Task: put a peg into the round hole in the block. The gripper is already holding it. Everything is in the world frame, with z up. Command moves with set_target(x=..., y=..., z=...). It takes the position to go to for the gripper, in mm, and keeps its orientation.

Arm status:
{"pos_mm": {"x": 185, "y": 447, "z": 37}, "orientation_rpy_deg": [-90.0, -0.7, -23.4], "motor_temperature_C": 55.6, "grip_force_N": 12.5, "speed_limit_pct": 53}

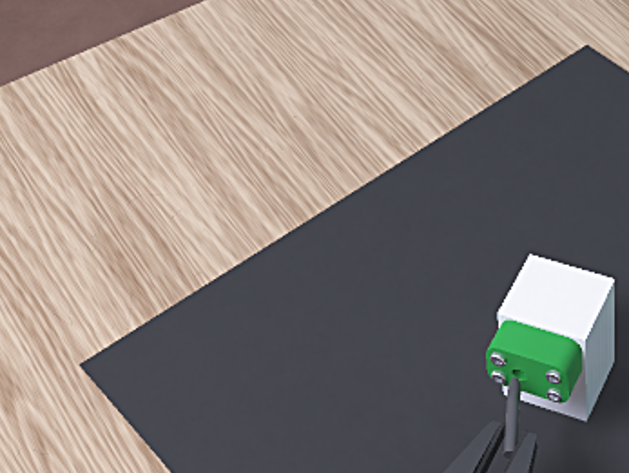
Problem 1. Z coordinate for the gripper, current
37 mm
